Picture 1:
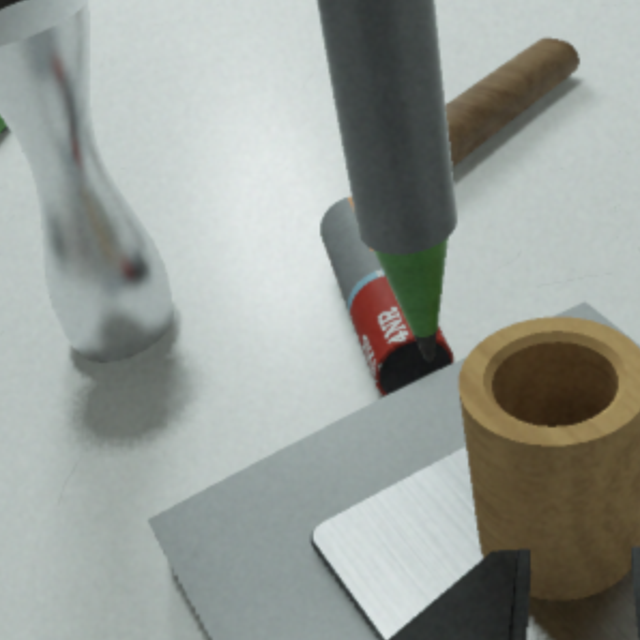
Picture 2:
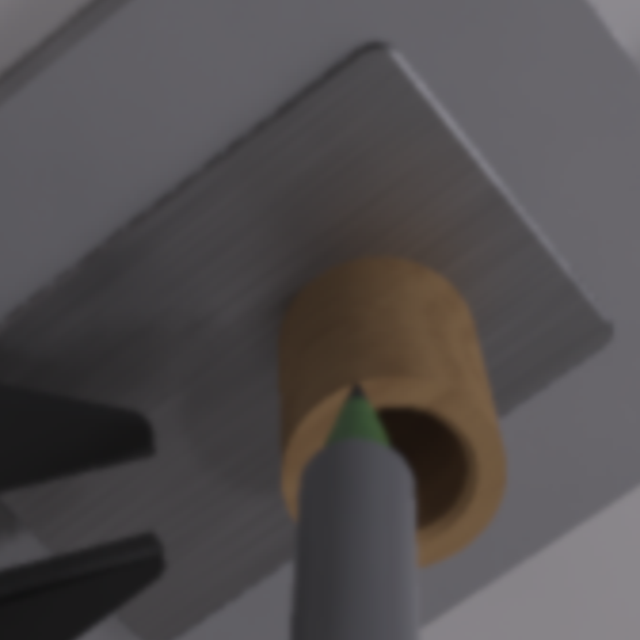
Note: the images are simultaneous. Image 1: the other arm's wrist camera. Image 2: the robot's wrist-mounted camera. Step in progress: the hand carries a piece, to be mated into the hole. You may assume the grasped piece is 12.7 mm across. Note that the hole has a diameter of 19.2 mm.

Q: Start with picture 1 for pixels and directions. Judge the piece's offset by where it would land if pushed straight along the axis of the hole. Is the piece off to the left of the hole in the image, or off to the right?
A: It's off to the left.

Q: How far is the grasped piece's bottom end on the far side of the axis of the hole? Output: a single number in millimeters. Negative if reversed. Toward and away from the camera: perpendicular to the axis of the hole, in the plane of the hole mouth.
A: -2.9

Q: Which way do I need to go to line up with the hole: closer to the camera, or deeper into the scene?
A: Deeper into the scene.

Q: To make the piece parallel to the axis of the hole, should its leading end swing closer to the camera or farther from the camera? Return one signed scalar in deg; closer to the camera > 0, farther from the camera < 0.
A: 3
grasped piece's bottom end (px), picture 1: (429, 358)
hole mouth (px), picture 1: (554, 376)
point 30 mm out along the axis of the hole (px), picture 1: (549, 207)
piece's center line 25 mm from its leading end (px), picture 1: (406, 216)
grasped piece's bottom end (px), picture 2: (356, 388)
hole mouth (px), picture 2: (394, 476)
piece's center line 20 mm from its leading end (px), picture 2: (356, 471)
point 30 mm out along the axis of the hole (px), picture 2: (412, 609)
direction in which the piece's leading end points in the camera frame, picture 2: [0.03, -0.46, 0.89]
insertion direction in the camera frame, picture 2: [-0.03, -0.47, 0.88]
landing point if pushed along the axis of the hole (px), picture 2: (353, 357)
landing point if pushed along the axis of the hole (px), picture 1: (435, 400)

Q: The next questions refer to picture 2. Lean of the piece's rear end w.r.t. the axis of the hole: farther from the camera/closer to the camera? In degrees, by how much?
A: 1° closer

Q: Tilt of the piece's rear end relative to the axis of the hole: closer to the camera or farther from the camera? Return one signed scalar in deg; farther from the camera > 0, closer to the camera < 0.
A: -1
